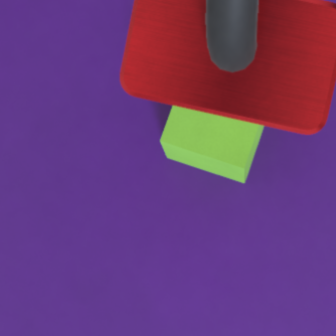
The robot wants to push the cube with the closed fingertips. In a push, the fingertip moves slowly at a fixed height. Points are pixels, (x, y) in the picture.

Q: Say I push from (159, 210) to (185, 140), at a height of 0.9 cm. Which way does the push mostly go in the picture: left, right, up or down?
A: up

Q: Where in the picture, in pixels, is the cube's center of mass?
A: (217, 123)

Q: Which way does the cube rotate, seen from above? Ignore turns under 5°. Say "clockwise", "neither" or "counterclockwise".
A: clockwise
